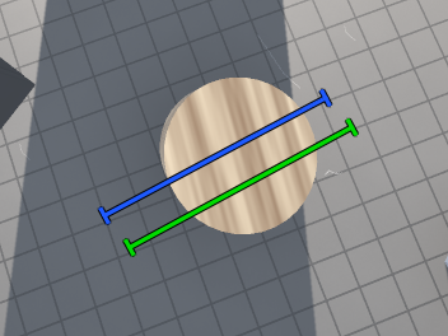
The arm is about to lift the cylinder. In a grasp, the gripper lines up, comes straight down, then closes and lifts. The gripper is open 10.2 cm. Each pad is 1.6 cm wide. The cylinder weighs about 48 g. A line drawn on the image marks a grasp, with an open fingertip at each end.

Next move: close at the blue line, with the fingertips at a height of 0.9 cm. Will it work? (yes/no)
yes
